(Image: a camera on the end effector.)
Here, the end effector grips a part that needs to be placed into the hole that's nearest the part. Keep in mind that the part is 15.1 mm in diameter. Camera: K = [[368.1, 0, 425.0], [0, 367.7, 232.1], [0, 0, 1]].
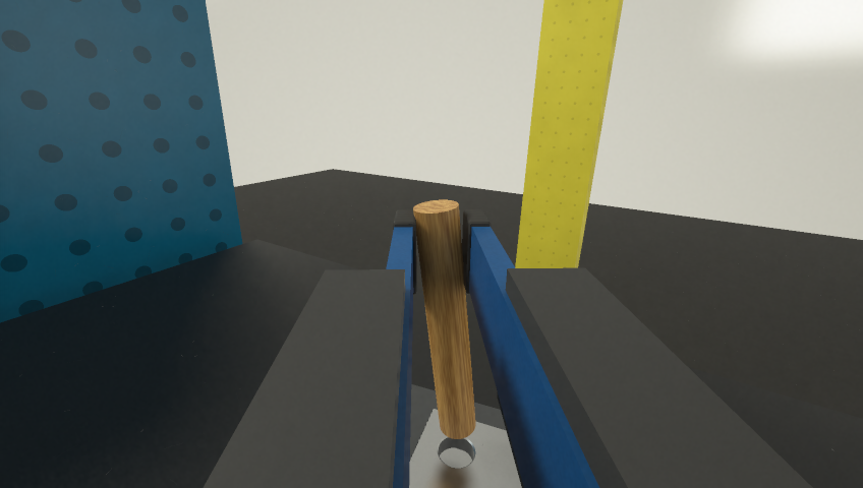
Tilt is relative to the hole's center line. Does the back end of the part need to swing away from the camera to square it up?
Yes
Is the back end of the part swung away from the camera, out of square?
No
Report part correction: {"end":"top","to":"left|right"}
{"end":"top","to":"right"}
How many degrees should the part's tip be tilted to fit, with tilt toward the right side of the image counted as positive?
-6.9°
